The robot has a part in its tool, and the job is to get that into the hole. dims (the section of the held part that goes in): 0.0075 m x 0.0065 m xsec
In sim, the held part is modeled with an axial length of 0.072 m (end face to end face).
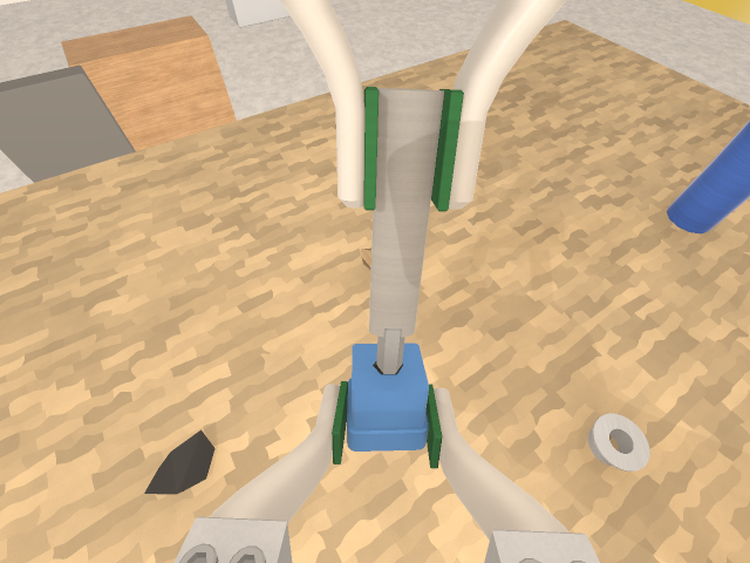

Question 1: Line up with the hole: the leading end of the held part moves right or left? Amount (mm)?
left, 0.3 mm
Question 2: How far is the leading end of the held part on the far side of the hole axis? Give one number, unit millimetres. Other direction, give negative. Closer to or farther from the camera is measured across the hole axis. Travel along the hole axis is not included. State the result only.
-1.3
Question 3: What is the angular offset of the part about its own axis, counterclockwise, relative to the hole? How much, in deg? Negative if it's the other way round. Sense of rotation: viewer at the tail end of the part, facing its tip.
-1.8
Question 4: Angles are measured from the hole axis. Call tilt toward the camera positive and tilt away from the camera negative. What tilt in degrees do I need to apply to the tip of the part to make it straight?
+2.9°
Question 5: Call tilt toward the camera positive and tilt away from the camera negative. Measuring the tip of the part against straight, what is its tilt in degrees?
-2.9°
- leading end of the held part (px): (388, 367)
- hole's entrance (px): (388, 365)
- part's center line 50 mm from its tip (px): (401, 203)
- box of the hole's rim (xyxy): [374, 357, 401, 374]
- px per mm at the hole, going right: 3.4
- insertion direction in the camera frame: [-0.03, 0.87, 0.48]
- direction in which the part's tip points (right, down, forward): [-0.04, 0.85, 0.53]
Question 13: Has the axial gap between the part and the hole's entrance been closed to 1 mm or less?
yes
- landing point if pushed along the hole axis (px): (388, 368)
